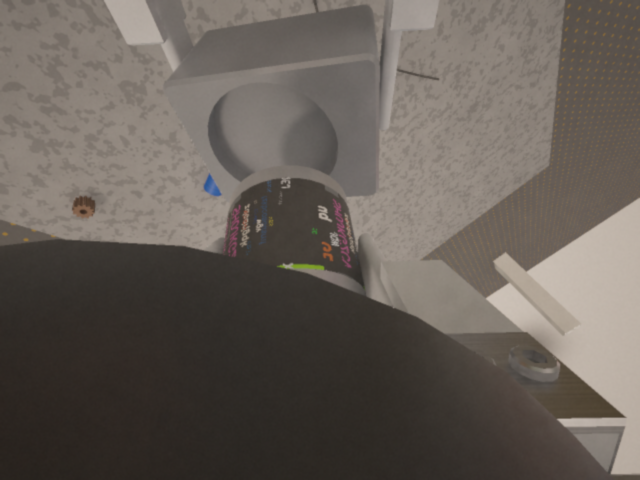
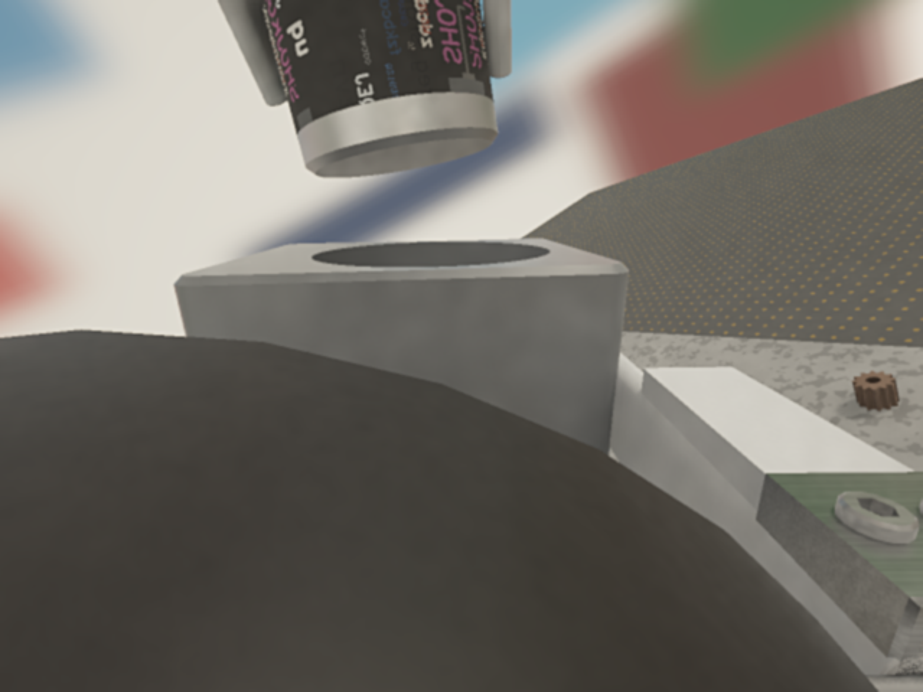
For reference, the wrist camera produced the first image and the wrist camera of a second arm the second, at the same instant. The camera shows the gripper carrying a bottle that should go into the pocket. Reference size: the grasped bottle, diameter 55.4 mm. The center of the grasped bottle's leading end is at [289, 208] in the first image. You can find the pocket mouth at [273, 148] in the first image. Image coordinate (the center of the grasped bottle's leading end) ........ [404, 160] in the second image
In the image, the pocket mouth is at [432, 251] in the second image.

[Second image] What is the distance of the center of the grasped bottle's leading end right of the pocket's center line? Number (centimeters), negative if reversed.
-0.66
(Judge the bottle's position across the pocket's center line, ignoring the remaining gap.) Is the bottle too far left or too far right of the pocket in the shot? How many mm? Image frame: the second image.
Left, 6.6 mm
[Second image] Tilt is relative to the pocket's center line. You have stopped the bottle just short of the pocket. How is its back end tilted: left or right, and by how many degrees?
Left, 8.9°
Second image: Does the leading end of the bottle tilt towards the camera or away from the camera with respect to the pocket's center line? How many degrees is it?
towards, 1.8 degrees
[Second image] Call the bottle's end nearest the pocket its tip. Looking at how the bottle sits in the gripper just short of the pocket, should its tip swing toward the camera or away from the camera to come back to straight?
Its tip should swing 1.8° away from the camera.
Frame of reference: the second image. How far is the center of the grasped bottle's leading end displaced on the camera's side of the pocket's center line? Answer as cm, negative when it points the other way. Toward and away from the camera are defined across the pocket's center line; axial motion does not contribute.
-1.75
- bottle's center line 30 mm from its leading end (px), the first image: [291, 261]
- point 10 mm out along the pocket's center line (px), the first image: [270, 161]
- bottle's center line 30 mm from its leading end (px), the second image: [380, 41]
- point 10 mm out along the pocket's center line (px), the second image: [431, 212]
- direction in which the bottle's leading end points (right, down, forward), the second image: [0.17, 0.94, 0.30]
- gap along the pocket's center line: 2.43 cm
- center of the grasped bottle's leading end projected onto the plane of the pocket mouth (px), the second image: [409, 246]
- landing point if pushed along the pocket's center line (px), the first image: [295, 175]
